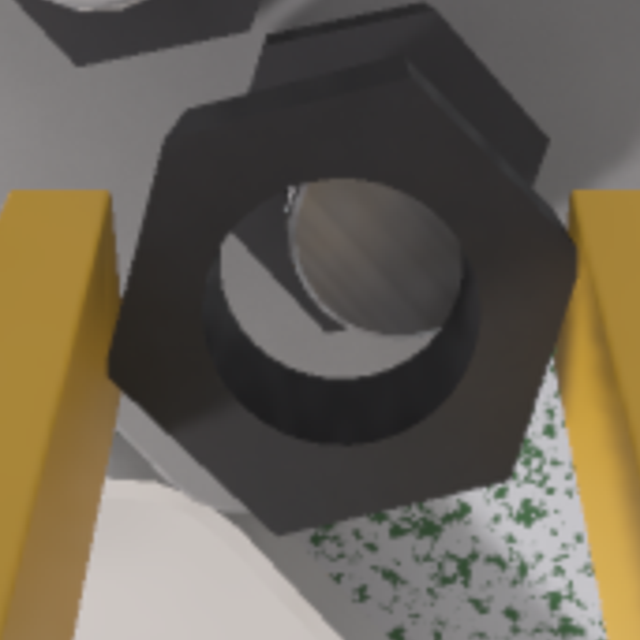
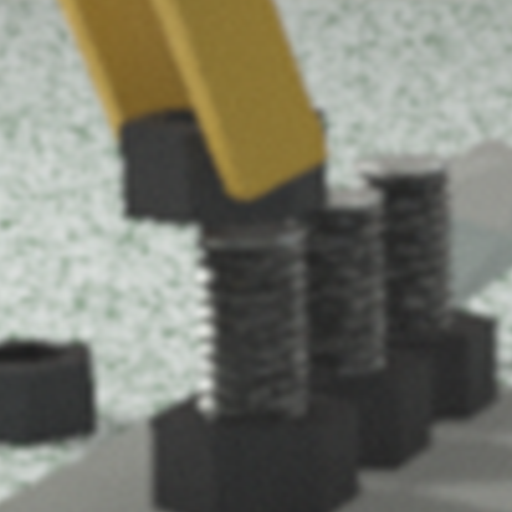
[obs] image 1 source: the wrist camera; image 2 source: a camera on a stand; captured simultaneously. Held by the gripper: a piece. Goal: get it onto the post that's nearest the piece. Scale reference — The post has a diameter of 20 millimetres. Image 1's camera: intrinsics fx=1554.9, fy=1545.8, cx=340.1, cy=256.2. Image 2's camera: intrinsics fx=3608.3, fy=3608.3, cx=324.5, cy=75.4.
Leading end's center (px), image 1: (341,262)
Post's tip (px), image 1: (400,235)
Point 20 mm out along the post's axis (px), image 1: (418,289)
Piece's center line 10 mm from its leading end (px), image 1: (341,291)
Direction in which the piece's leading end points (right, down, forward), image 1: [0.00, -0.23, 0.97]
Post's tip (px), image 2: (249,230)
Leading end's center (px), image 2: (226,211)
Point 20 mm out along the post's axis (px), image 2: (246,117)
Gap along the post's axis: 2.8 mm
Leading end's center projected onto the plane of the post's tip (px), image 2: (227,227)
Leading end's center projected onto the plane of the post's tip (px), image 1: (340,255)
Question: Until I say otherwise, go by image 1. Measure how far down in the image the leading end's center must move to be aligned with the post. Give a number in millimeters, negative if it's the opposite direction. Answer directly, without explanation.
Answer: -1.8
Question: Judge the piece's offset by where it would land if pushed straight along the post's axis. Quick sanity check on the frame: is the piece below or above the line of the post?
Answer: Below
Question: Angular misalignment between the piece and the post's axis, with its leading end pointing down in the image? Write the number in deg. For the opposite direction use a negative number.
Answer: -1
